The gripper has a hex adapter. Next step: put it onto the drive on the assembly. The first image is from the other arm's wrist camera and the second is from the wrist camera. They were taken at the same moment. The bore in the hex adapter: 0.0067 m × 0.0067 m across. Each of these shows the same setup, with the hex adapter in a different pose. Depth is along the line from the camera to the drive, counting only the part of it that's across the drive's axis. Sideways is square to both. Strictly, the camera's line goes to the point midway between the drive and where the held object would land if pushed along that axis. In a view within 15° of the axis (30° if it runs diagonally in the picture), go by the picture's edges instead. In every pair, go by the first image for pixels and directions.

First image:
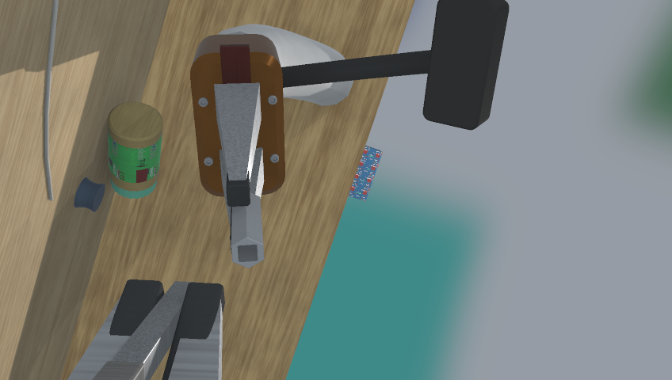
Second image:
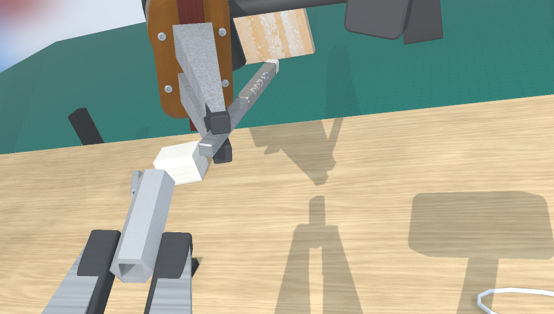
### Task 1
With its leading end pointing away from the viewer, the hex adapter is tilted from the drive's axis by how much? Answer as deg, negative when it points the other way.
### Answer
10

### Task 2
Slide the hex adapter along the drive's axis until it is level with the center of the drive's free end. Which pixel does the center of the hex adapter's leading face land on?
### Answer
[228, 293]

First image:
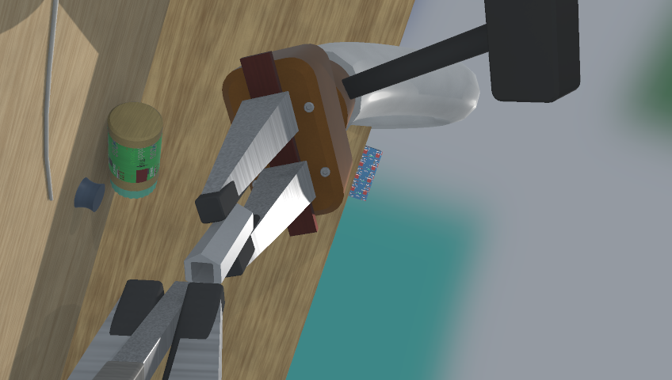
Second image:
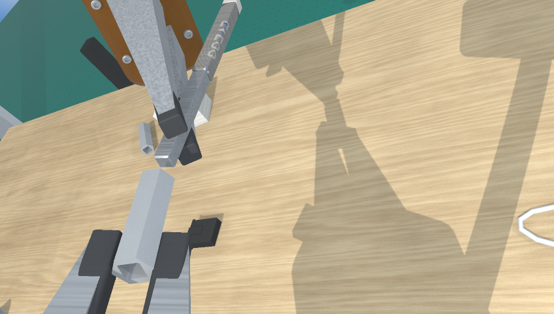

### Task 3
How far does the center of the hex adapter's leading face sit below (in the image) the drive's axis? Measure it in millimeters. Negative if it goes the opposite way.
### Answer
-2.3

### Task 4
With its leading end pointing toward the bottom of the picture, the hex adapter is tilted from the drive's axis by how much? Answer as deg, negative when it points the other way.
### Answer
12

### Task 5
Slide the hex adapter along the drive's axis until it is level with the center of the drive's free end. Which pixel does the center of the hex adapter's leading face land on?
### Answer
[194, 283]

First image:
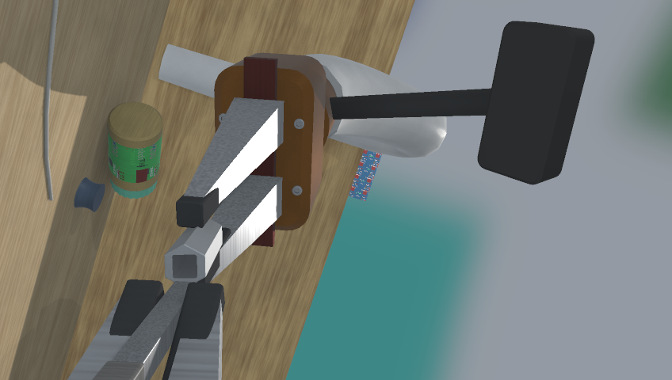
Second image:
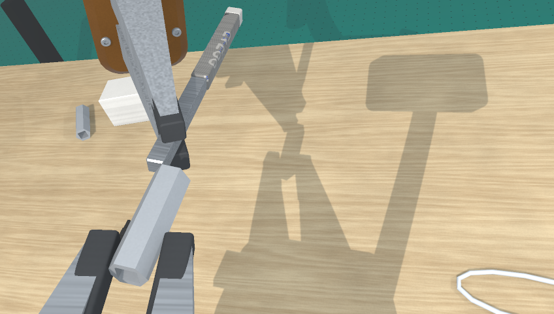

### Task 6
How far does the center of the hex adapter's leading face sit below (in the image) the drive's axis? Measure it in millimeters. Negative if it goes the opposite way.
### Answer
-6.8

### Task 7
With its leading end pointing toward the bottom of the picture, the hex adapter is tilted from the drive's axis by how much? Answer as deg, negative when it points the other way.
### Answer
0

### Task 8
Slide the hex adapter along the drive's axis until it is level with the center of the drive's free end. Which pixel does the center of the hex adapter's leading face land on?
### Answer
[183, 268]
